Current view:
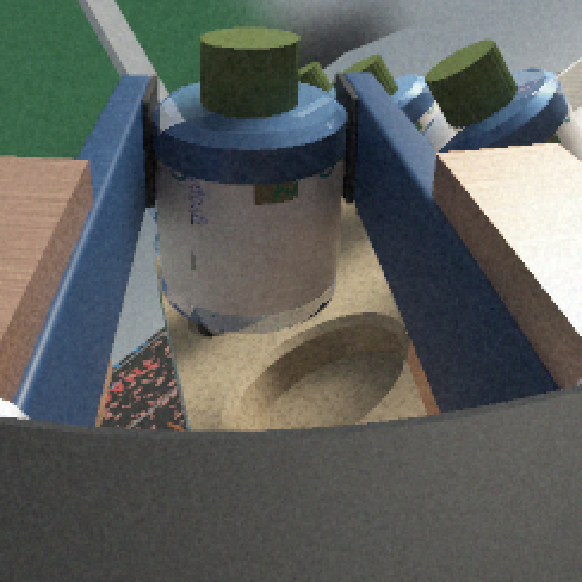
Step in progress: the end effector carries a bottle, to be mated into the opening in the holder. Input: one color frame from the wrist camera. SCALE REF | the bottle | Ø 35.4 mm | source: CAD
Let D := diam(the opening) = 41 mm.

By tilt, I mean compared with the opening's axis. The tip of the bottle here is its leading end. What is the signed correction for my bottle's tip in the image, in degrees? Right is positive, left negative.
26°
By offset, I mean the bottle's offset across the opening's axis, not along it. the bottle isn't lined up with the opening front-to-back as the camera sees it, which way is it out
back, away from the camera
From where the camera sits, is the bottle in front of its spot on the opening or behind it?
behind
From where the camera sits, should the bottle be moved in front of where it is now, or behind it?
in front
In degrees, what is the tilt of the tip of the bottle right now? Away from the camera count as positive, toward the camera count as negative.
+18°
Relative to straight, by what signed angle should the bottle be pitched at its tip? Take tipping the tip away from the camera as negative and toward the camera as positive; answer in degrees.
+18°
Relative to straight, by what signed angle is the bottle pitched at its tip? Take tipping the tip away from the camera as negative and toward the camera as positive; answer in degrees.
-18°
